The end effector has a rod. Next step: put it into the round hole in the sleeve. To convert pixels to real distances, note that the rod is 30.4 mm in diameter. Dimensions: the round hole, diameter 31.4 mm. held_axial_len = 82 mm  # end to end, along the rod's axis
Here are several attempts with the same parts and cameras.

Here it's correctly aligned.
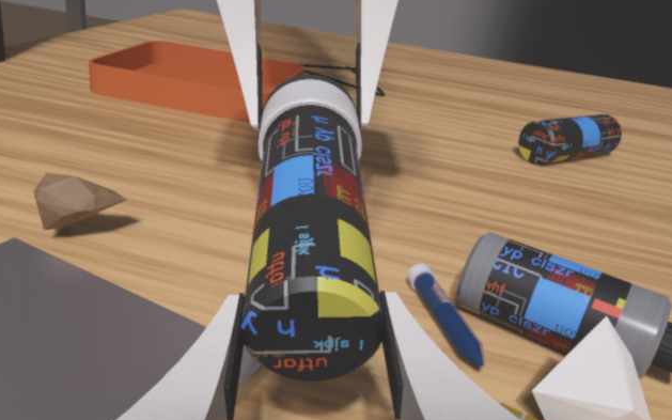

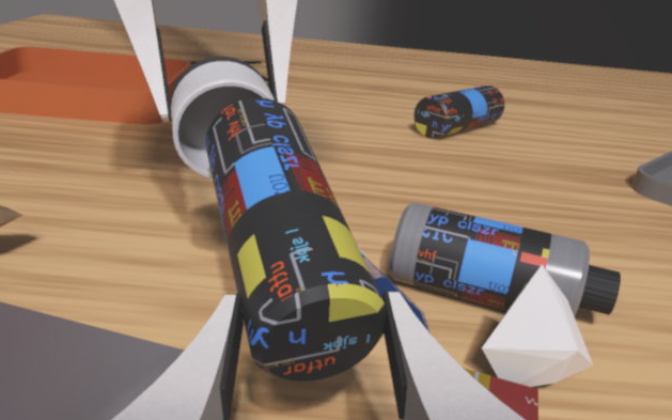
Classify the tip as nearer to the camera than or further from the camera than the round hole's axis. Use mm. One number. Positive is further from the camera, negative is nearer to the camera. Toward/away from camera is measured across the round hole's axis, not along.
+3.1

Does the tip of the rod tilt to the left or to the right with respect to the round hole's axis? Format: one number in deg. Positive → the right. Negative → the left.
0

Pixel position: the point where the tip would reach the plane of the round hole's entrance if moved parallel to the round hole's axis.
(253, 136)

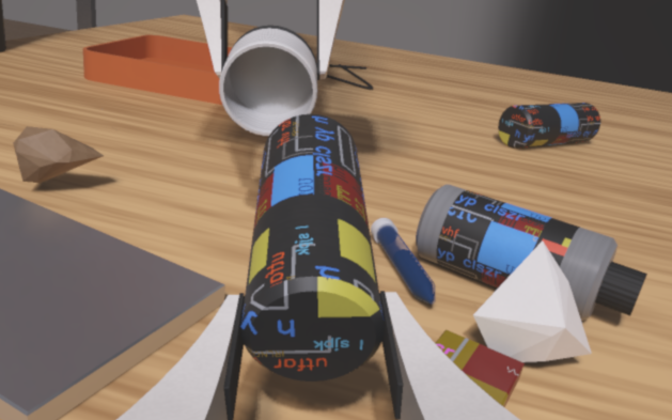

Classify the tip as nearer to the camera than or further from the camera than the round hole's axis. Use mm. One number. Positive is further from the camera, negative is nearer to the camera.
+10.7

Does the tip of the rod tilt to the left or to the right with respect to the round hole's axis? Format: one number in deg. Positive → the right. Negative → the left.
-1

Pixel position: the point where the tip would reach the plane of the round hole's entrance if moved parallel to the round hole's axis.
(310, 124)

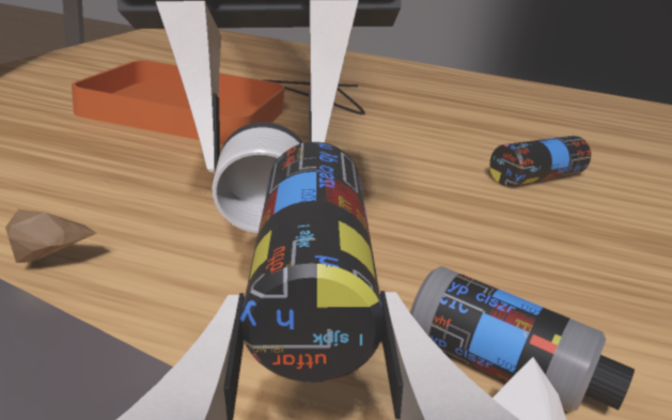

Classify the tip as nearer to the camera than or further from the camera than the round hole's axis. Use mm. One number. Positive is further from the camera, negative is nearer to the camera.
-9.4

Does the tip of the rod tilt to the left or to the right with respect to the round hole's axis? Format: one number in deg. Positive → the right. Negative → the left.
+2

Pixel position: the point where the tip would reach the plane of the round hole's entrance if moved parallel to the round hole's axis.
(314, 173)

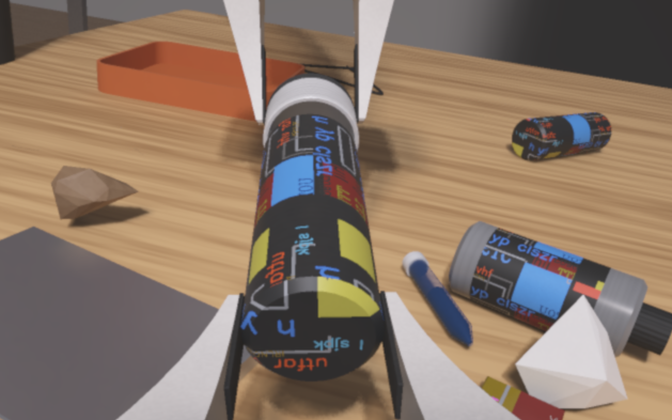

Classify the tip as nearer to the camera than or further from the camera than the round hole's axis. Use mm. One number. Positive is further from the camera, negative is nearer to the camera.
-5.0

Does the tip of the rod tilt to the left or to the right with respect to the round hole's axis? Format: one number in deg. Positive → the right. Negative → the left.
0

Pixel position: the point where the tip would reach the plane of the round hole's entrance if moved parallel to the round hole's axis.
(309, 129)

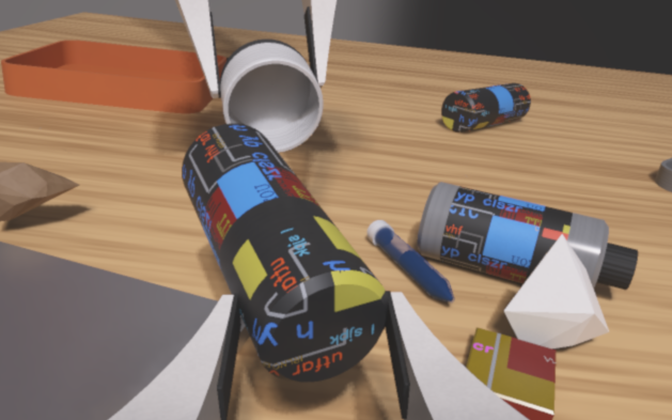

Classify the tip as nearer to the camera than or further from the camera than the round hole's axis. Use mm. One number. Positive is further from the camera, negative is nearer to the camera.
+7.4

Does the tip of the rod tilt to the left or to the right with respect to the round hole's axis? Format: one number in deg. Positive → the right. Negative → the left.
-11

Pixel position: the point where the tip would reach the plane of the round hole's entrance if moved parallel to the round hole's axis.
(224, 139)

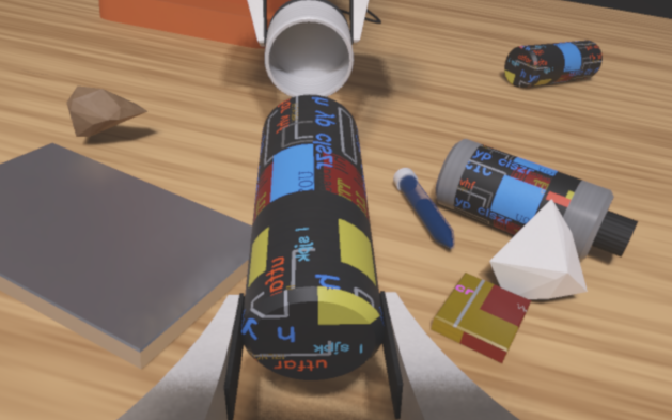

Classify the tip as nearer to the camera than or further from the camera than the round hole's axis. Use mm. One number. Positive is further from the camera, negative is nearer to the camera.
+0.1

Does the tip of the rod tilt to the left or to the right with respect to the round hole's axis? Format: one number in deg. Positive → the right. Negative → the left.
0

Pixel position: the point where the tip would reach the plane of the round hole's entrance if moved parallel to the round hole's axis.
(309, 61)
